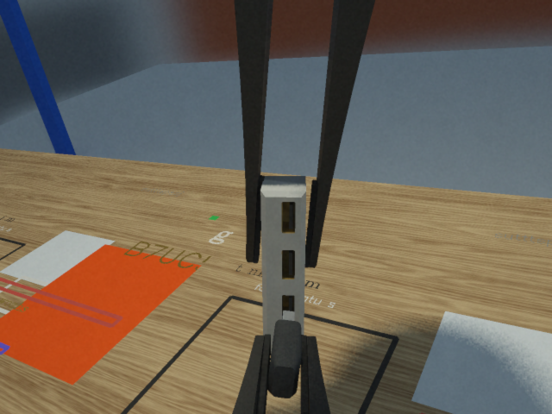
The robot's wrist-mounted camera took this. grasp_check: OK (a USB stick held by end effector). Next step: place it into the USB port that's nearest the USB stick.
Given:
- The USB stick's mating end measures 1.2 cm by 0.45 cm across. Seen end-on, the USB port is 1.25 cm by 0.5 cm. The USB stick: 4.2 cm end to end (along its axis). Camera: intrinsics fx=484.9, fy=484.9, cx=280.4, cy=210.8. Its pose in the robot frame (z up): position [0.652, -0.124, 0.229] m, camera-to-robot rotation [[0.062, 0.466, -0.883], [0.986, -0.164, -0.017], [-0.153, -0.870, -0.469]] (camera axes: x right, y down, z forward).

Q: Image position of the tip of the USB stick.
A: [287, 325]
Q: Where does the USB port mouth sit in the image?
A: [288, 309]
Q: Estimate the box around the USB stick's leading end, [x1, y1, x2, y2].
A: [279, 310, 295, 341]
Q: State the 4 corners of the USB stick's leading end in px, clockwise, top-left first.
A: [283, 310], [295, 311], [291, 341], [279, 340]
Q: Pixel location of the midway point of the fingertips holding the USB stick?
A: [285, 342]
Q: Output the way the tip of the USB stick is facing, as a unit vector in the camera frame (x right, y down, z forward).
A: [0.04, -0.16, 0.99]
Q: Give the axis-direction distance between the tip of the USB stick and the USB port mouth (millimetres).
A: 12
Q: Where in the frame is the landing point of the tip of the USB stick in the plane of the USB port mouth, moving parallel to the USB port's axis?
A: [288, 309]
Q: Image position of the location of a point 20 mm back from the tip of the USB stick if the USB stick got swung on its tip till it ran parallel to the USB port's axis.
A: [286, 359]
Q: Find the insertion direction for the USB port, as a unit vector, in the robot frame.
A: [-0.99, 0.07, -0.15]
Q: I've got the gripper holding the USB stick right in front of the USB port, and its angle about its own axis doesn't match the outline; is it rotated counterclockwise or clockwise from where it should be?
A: It's rotated 6° clockwise from where it should be.
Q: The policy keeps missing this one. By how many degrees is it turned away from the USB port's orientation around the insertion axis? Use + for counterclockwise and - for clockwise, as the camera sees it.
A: -6°
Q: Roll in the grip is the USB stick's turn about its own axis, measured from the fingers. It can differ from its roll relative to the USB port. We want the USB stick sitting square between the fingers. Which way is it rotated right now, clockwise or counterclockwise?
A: Right now it's rotated clockwise, by 6°.
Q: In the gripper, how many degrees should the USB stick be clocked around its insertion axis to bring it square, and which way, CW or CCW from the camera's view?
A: 6° CCW
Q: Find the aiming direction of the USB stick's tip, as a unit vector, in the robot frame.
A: [-0.94, 0.05, -0.33]
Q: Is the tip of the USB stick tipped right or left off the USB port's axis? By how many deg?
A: 1 deg right
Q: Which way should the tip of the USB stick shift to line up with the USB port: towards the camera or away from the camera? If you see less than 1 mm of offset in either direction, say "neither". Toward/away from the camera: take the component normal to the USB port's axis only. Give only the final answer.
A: neither
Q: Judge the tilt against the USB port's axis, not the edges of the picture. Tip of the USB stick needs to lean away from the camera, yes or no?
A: No
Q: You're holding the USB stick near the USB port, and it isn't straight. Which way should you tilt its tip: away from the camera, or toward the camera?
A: toward
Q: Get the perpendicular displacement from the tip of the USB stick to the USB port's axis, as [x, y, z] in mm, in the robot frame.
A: [0.0, 0.0, 0.1]
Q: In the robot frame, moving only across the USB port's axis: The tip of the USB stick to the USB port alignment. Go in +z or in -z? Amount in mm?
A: 0 mm
